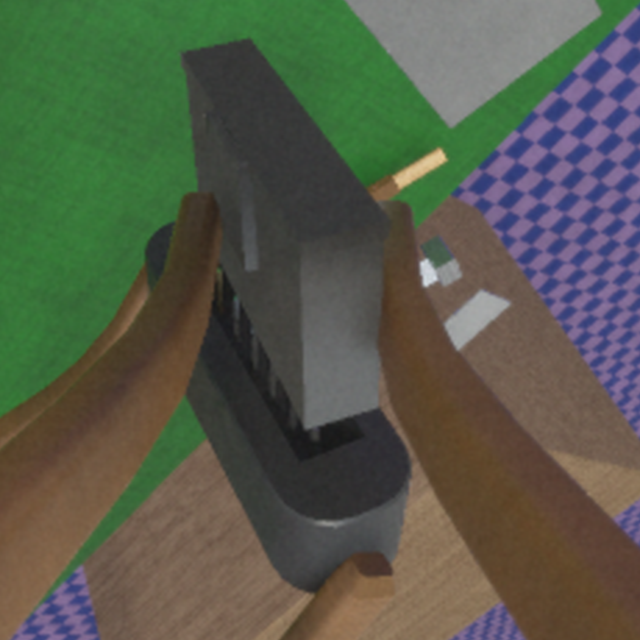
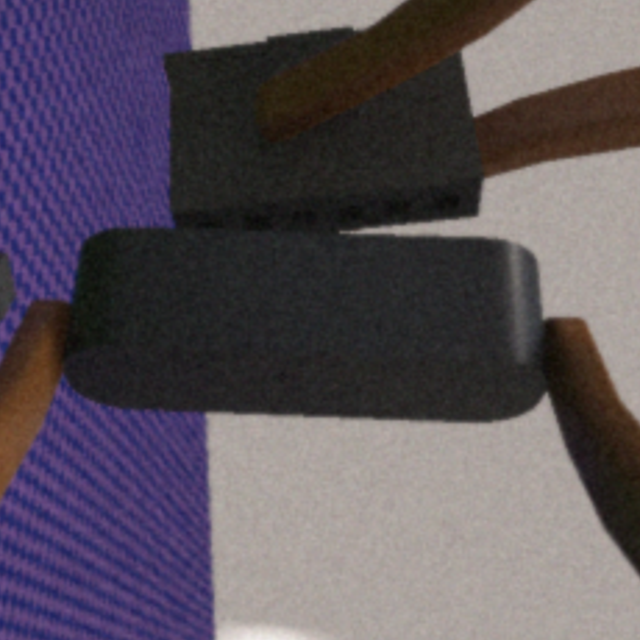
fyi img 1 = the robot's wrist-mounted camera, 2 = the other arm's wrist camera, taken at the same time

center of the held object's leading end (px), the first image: [280, 308]
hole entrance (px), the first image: [263, 335]
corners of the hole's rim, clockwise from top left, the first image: [177, 251], [233, 233], [365, 436], [299, 462]
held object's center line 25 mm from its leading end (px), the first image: [271, 135]
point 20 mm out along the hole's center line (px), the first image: [263, 222]
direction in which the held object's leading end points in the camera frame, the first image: [0.05, 0.79, 0.61]
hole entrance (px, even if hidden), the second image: [295, 270]
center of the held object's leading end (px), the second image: [327, 215]
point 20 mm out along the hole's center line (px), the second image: [300, 141]
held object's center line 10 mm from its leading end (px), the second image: [321, 152]
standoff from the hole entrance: 9 mm
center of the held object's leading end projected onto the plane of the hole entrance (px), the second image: [325, 273]
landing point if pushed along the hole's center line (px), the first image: [279, 354]
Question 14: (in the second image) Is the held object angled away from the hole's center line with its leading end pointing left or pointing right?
right
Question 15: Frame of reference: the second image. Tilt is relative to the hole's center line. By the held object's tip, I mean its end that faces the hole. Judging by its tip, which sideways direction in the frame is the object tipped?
Right
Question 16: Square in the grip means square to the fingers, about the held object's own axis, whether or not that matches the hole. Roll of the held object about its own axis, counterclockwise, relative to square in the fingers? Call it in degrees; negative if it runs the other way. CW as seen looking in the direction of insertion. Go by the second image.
22
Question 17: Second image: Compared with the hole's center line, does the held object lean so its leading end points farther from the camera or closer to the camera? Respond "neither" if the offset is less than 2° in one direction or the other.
neither
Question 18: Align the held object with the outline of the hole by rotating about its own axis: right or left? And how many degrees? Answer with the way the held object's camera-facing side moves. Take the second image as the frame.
right, 5°
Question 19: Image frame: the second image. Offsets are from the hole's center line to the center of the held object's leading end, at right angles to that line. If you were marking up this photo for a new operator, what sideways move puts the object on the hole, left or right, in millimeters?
Left, 4 mm
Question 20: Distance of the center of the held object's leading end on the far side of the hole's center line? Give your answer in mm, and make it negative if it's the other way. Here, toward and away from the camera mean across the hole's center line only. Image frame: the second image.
1
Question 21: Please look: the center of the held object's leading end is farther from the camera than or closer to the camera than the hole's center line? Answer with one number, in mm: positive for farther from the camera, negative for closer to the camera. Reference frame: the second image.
1
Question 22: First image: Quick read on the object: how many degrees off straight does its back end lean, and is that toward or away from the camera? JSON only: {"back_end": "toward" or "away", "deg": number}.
{"back_end": "away", "deg": 5}
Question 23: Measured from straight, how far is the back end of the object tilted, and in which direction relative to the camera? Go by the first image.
5°, away from the camera
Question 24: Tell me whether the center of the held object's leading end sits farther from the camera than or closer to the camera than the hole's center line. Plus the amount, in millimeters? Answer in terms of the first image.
closer, 3 mm
